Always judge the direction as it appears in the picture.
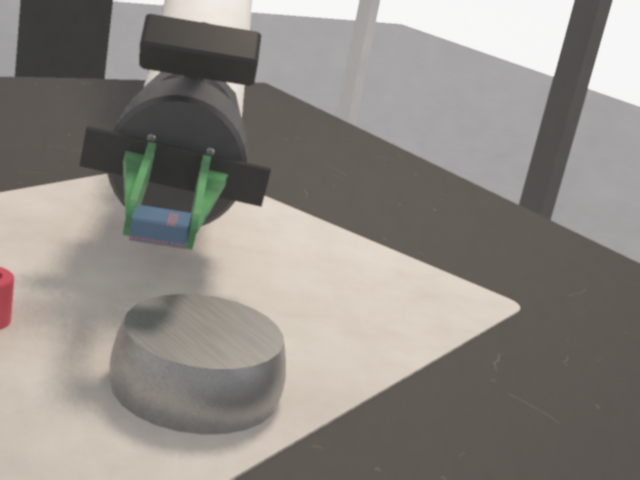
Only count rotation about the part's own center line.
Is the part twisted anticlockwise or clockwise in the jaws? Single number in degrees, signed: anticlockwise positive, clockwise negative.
4
